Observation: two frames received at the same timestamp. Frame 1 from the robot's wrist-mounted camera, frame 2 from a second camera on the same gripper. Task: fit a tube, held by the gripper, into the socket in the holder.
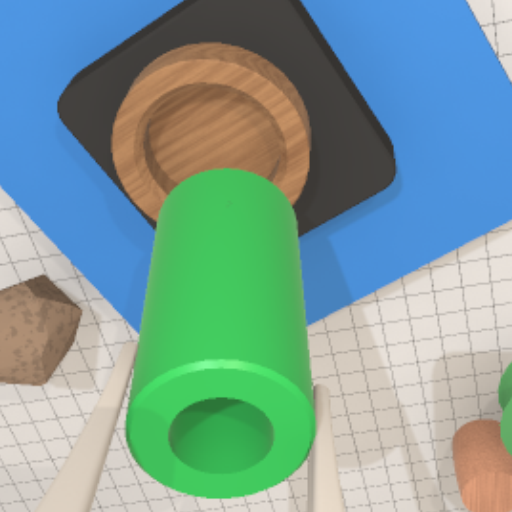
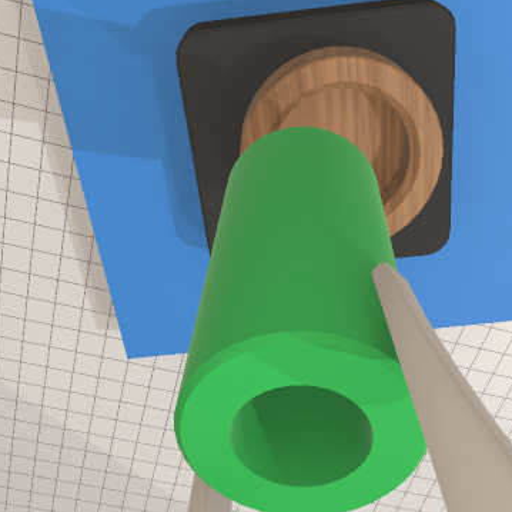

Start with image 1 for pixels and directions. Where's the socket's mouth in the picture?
(210, 156)

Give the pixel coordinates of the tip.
(227, 230)

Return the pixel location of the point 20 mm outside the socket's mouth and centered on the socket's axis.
(200, 194)

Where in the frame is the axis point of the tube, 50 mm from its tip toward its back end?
(223, 374)

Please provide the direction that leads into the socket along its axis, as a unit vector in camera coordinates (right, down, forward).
[0.00, -0.54, 0.84]

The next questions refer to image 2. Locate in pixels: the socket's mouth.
(341, 161)

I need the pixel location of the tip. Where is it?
(301, 200)

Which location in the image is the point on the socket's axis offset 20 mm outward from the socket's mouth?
(352, 194)

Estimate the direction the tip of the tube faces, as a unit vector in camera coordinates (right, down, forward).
[0.05, -0.54, 0.84]

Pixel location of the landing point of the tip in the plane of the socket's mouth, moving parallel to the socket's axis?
(296, 166)

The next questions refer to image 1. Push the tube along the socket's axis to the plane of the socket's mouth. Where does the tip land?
(235, 189)

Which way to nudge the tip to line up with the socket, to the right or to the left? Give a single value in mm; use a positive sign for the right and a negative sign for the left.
-7.7

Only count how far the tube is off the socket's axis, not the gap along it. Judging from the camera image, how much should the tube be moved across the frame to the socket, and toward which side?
7.7 mm toward the left

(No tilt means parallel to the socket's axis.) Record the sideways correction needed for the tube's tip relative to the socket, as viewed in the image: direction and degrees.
Right, 5°

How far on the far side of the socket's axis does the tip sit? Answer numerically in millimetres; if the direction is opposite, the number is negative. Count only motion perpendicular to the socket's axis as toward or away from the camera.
7.2

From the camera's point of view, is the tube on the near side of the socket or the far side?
The far side.

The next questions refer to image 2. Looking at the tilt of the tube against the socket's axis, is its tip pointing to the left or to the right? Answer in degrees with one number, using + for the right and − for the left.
4

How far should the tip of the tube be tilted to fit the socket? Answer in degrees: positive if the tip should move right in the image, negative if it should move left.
-4°

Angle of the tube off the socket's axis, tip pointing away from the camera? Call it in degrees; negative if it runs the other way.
-2
